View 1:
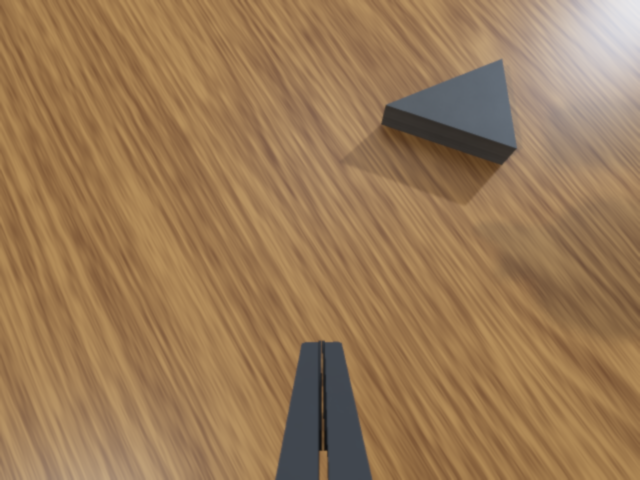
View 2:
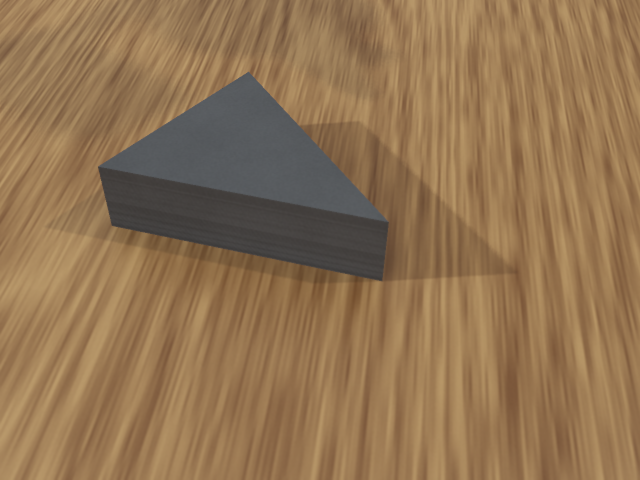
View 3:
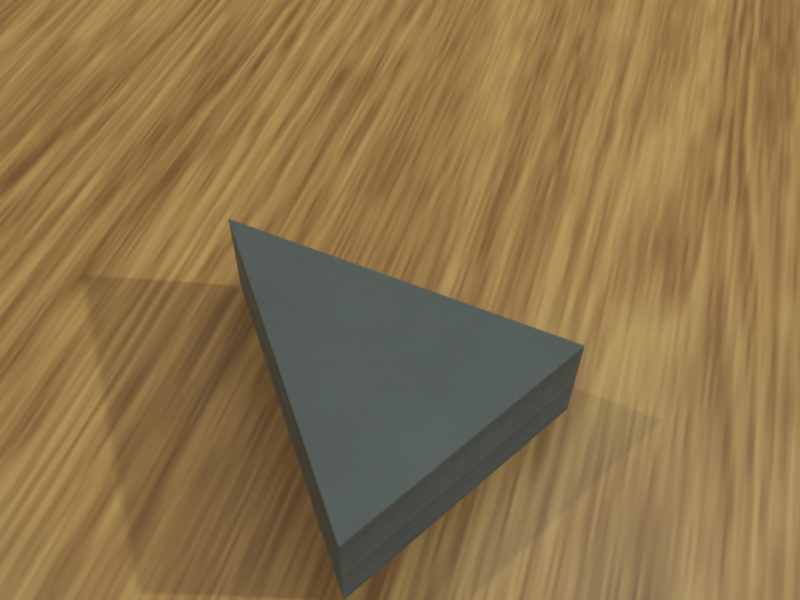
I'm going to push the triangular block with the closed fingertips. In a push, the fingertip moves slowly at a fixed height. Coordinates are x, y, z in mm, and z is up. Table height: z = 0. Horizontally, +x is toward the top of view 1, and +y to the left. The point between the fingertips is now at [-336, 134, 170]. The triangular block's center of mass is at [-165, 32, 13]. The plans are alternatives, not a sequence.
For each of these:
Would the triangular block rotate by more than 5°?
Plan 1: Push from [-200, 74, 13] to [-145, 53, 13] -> Yes.
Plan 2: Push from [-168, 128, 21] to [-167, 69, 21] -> No.
